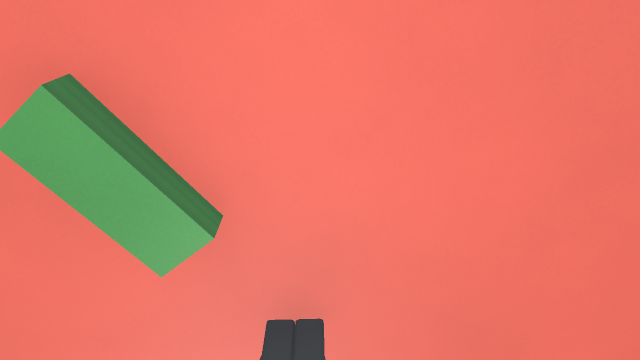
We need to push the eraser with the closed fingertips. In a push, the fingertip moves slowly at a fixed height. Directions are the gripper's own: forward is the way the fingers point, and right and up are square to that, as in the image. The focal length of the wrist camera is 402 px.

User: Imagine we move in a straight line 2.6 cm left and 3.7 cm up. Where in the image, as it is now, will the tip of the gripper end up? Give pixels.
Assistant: (189, 234)

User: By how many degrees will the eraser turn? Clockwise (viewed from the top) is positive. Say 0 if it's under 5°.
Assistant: 0
